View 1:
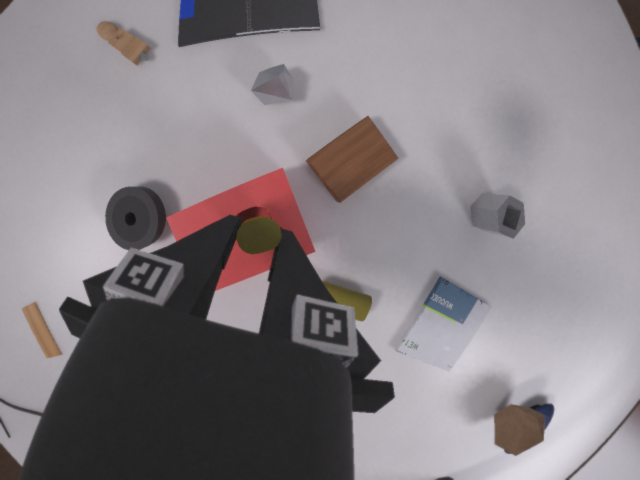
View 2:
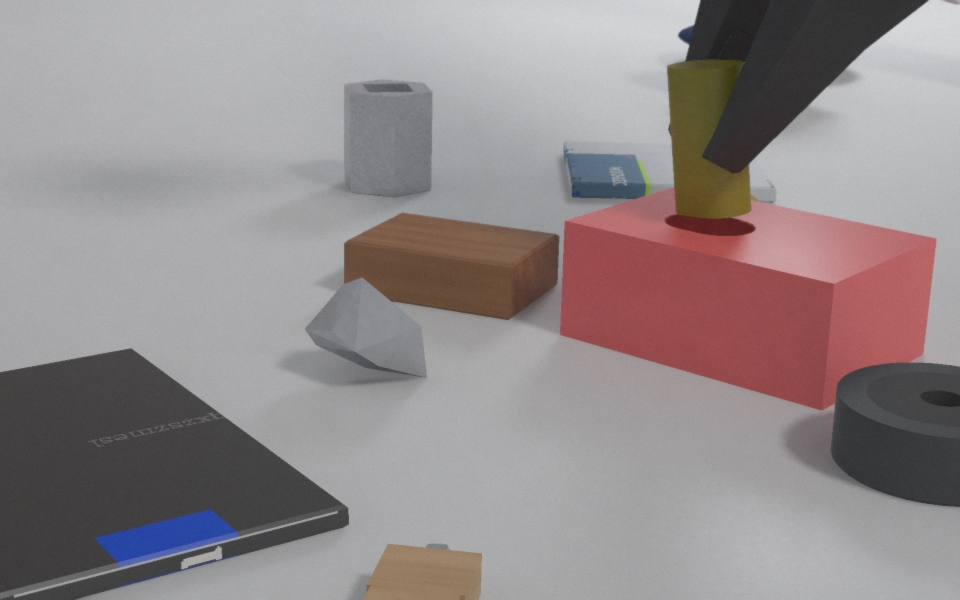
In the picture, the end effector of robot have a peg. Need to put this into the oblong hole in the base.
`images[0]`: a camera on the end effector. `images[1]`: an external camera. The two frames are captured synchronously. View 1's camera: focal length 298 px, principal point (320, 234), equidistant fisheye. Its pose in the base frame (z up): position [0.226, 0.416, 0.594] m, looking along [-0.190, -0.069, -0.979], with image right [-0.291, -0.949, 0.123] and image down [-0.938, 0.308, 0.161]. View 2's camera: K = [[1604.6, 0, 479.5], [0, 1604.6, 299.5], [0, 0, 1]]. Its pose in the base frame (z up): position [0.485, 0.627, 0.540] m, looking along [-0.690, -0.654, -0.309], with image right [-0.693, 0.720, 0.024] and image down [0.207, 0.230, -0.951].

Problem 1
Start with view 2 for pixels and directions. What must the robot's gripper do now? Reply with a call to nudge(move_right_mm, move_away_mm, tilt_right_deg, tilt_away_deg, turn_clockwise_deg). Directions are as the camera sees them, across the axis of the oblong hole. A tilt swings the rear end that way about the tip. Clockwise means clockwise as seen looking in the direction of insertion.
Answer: nudge(-0.5, -3.9, 7, -2, -8)

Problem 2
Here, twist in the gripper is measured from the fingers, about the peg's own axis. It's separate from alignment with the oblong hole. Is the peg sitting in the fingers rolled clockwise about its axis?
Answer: No
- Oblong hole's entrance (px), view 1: (252, 224)
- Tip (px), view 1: (257, 230)
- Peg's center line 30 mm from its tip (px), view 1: (258, 235)
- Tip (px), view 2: (713, 210)
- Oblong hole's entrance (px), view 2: (709, 224)
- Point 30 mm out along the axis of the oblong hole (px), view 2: (719, 83)
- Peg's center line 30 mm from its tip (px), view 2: (705, 70)
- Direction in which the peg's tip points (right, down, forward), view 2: [0.09, 0.96, 0.26]
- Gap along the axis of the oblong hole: 1.9 mm
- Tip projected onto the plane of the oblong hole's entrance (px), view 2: (712, 219)
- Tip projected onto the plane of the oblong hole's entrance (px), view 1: (258, 229)

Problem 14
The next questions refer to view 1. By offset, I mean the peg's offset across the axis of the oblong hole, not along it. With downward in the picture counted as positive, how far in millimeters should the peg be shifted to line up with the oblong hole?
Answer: -2.8 mm
